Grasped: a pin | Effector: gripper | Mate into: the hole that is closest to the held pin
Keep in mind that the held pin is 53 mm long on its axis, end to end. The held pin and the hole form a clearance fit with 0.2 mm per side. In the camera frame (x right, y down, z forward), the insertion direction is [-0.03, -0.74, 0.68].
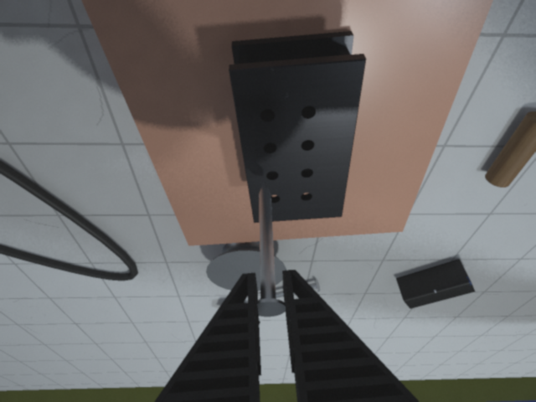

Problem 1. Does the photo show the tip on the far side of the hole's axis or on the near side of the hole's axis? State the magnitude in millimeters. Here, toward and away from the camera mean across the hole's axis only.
0.7 mm to the far side
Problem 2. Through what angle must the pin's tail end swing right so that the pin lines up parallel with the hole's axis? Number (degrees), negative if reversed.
0
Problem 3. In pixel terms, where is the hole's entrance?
[272, 175]
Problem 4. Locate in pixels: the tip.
[264, 182]
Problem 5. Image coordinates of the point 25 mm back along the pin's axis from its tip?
[266, 232]
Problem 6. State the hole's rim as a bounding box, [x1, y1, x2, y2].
[266, 171, 278, 180]
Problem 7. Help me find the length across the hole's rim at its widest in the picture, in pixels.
12
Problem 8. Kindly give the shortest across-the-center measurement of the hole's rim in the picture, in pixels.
9
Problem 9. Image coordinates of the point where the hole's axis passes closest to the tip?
[272, 180]
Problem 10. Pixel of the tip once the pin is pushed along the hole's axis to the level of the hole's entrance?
[264, 177]
